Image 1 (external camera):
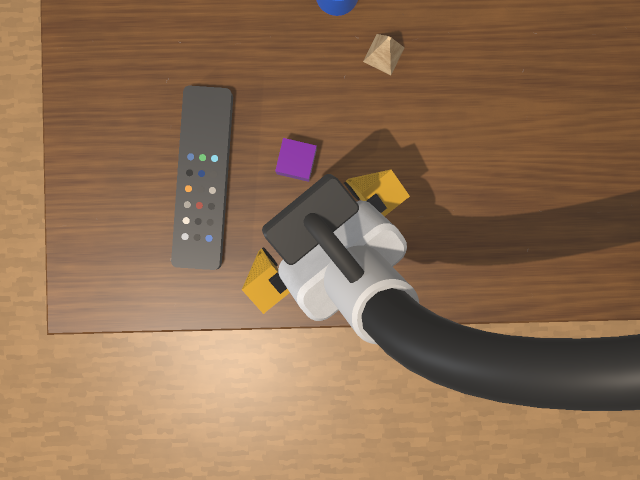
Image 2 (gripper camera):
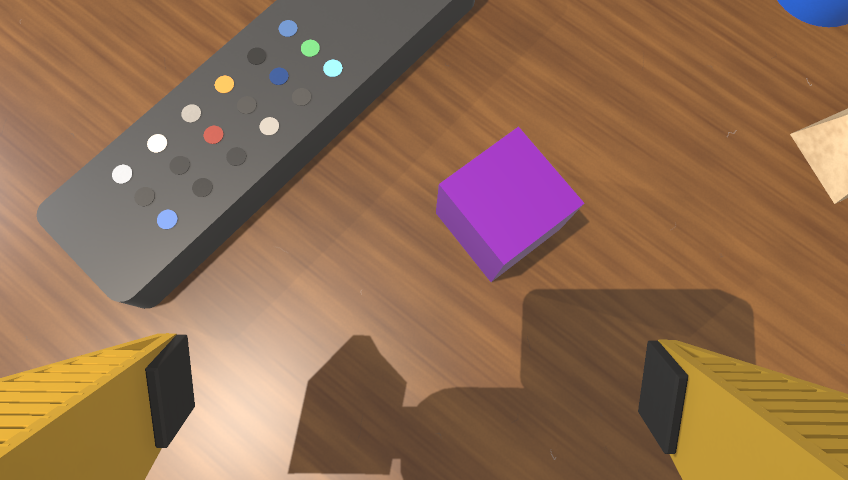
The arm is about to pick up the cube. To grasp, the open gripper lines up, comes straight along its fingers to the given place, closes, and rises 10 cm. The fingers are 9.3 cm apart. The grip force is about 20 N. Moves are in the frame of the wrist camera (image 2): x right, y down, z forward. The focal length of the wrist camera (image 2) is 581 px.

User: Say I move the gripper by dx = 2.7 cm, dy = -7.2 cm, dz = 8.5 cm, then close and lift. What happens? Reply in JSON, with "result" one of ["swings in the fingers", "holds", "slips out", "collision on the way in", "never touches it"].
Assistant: {"result": "slips out"}
